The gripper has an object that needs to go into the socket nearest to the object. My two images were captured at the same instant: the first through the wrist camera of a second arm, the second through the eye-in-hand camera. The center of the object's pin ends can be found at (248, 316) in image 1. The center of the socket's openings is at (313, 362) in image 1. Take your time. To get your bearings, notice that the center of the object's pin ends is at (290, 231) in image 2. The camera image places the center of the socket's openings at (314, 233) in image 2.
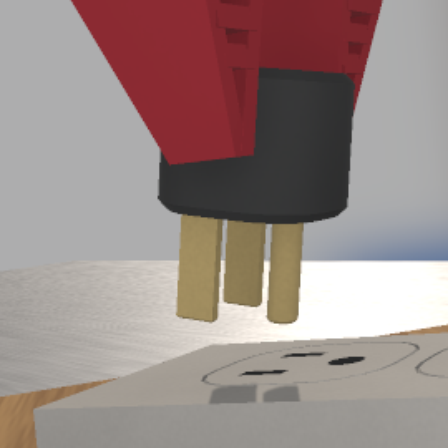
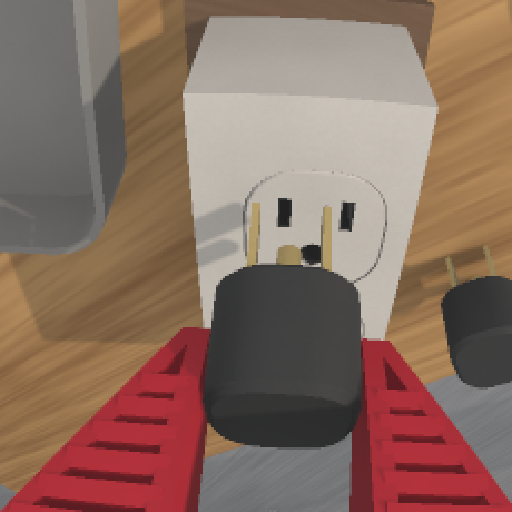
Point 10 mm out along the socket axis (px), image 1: (306, 299)
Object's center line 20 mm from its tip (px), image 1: (255, 188)
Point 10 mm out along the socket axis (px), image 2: (314, 266)
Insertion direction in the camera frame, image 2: [0.07, -0.81, 0.58]
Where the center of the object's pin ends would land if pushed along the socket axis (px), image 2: (291, 204)
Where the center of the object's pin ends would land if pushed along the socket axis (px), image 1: (254, 371)
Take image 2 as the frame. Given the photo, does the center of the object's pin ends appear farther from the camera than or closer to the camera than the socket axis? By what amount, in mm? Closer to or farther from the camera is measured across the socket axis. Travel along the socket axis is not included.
8 mm closer
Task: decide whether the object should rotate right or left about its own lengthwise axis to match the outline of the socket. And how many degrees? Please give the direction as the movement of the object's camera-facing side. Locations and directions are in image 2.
0°
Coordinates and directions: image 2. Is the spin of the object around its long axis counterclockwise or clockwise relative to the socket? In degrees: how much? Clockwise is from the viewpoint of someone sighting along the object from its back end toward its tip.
0°
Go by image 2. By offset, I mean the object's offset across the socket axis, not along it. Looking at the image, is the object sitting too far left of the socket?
Yes
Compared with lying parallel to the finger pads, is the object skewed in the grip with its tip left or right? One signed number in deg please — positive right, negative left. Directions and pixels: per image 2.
-1
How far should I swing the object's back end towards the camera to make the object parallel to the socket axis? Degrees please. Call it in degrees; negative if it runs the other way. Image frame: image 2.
+11
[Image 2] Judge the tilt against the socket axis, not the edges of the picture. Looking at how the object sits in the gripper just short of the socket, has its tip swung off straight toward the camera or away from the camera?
Its tip has swung 11° toward the camera.
